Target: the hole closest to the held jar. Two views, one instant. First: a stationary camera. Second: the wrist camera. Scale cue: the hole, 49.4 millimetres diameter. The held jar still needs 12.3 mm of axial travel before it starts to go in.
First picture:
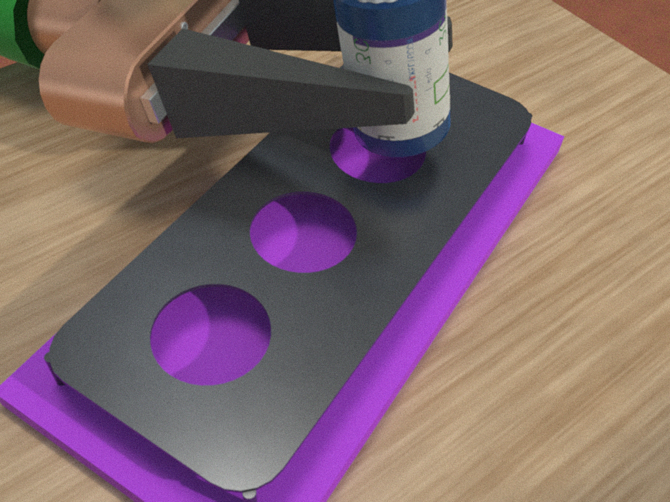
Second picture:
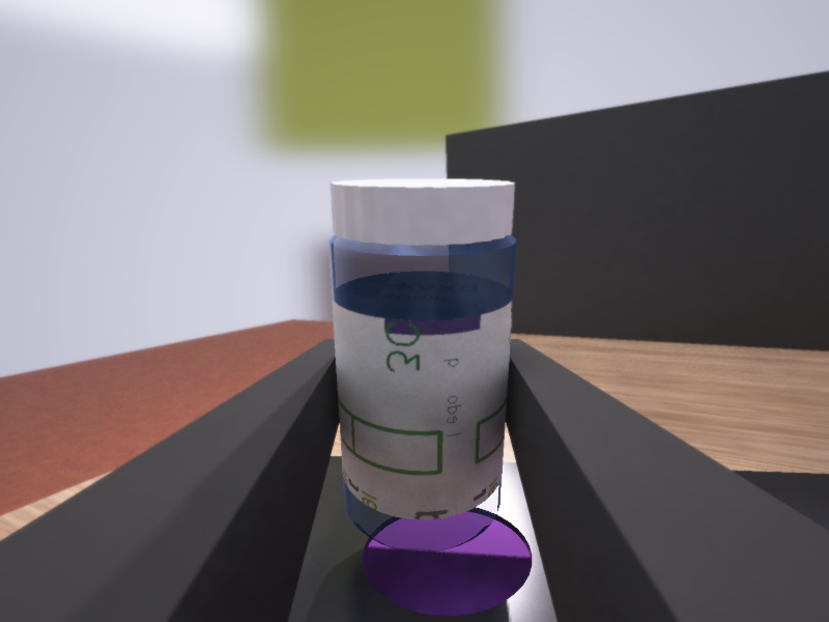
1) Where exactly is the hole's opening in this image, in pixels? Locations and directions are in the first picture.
(377, 148)
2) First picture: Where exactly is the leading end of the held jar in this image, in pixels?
(402, 128)
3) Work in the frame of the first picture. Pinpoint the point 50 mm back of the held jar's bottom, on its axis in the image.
(393, 41)
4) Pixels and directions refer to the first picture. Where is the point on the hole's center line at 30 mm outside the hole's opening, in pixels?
(383, 102)
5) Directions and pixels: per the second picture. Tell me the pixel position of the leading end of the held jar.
(422, 494)
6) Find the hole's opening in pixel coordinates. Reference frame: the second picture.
(446, 549)
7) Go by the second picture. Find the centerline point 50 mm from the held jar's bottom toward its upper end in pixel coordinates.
(422, 345)
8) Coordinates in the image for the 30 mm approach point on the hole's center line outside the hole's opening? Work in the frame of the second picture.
(443, 452)
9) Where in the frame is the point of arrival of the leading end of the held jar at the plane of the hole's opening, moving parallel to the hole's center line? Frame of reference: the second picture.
(423, 531)
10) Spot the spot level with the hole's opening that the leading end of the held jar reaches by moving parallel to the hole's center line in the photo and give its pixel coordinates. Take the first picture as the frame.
(399, 146)
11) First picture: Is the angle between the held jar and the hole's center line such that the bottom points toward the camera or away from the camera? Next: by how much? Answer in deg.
Toward, 1 deg
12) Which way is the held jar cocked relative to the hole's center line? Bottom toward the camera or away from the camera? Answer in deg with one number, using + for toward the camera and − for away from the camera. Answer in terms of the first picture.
1
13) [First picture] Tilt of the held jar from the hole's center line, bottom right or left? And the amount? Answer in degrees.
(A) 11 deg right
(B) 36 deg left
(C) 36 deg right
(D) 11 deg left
A
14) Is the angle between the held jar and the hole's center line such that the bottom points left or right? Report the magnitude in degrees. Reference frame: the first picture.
Right, 11 deg
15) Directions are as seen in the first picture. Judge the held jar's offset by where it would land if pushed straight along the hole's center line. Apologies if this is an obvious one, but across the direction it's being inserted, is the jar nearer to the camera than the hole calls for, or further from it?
further
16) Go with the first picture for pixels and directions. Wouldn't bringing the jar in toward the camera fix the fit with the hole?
Yes
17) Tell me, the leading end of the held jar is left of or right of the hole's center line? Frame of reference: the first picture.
Right
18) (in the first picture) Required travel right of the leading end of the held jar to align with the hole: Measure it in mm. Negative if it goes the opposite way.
-11
